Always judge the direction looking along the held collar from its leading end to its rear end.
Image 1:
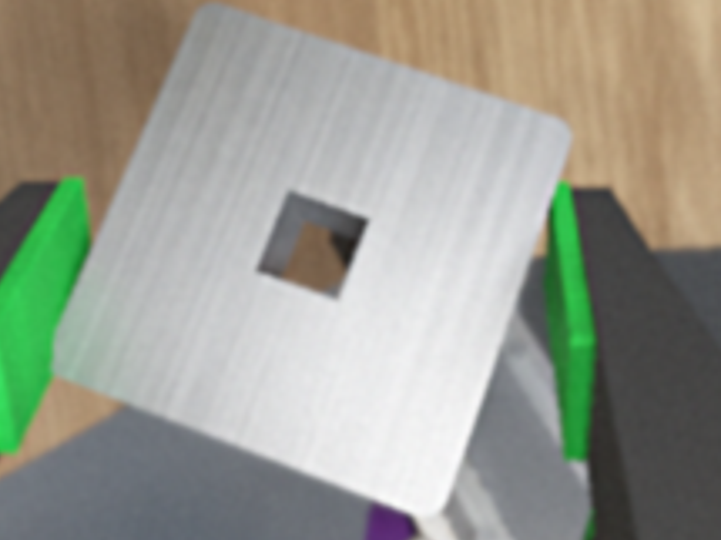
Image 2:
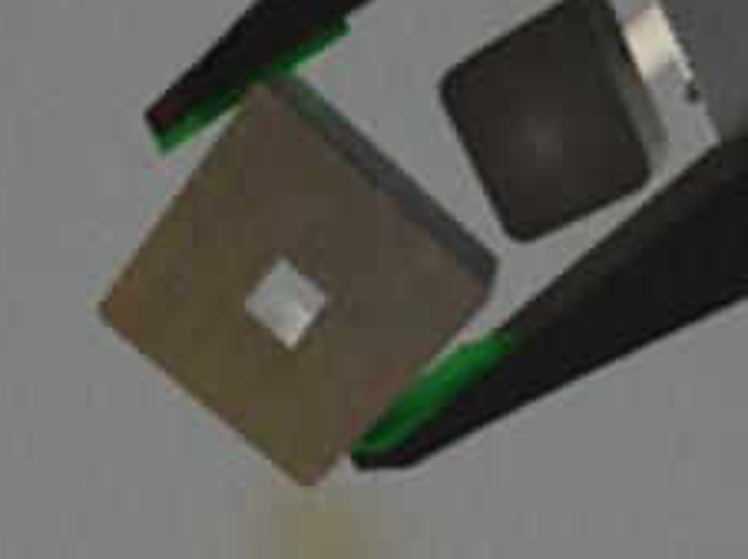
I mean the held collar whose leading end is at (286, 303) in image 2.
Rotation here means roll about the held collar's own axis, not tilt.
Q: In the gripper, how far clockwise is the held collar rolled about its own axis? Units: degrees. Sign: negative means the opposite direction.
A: -19
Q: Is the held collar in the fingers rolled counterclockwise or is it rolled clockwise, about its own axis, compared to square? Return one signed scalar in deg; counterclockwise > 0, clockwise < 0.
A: 19
